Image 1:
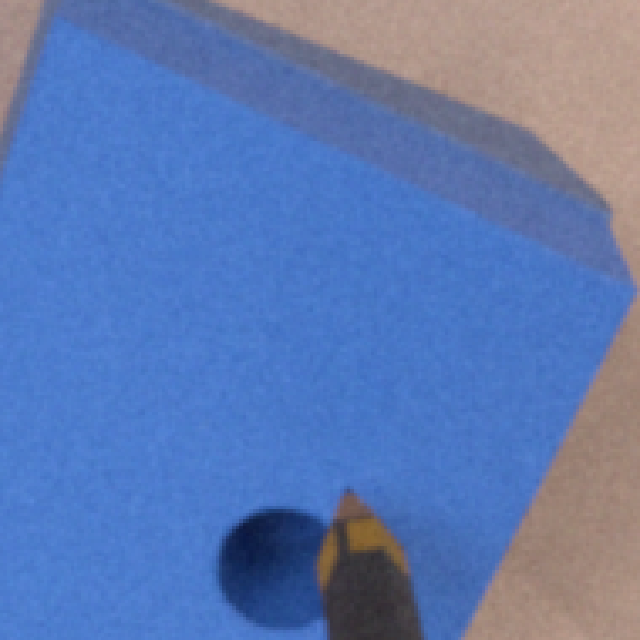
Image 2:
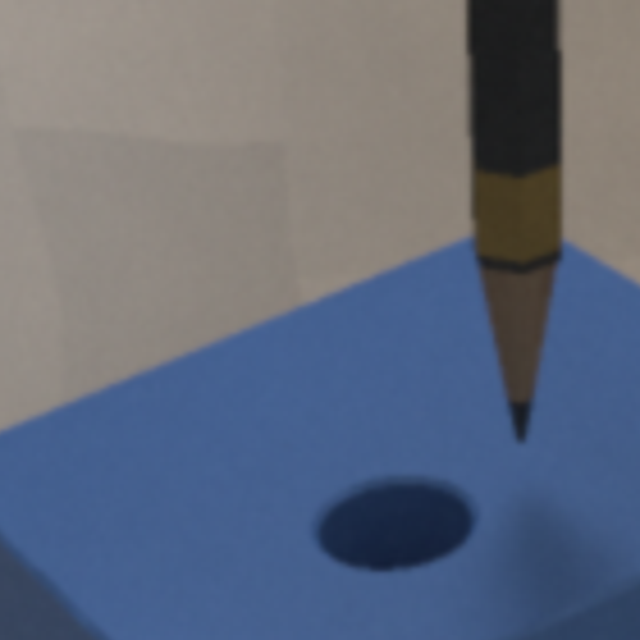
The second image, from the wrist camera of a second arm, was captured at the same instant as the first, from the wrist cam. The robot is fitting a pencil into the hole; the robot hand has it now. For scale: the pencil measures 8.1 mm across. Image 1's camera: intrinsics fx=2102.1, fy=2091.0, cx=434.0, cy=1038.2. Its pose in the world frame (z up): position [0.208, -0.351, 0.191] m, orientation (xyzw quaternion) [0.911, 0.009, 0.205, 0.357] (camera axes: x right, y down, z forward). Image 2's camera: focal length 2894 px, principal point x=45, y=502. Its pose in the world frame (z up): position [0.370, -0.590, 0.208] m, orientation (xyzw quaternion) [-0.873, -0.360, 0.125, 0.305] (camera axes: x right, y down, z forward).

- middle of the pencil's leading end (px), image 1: x=347, y=490
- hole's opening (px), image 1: x=282, y=573
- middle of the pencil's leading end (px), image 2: x=521, y=440
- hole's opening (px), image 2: x=394, y=521
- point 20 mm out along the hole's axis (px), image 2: x=369, y=324
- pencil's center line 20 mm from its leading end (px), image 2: x=517, y=236
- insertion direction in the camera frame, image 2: [0.17, 0.83, 0.54]
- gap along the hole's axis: 4.1 mm
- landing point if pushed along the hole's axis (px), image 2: x=524, y=479
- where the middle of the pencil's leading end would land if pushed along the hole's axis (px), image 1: x=347, y=475
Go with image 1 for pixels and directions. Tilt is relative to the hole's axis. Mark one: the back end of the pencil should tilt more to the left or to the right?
left
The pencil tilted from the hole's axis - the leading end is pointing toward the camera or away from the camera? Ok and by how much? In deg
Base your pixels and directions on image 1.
3.0° away
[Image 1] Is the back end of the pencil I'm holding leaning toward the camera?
Yes.
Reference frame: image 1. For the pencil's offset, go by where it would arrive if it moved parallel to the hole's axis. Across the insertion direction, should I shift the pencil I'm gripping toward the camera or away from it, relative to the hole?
I should shift it away from the camera.
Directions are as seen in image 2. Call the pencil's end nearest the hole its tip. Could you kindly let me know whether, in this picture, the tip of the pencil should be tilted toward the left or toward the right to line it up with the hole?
The tip should be tilted toward the right.
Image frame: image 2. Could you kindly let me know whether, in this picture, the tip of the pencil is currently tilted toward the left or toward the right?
The tip is tilted toward the left.
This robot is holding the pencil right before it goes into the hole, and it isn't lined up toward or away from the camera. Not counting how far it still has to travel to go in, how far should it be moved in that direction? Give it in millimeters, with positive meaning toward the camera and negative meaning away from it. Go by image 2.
+4.5 mm
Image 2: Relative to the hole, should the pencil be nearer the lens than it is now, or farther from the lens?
Nearer
